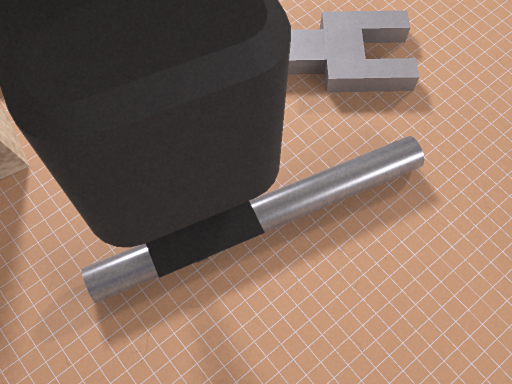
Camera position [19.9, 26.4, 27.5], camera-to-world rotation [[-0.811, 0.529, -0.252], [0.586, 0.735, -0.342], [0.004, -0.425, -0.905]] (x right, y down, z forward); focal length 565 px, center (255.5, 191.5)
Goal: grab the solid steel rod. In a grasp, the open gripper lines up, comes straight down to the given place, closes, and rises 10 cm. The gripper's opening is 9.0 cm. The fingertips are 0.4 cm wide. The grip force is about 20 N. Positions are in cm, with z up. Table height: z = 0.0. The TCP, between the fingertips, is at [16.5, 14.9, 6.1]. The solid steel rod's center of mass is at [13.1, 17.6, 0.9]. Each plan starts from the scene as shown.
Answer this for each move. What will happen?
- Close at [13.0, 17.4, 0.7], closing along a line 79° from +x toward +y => It's held firmly, and lifts cleanly.
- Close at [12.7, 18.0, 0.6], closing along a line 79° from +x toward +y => It's held firmly, and lifts cleanly.
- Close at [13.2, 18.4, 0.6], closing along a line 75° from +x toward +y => It's held firmly, and lifts cleanly.
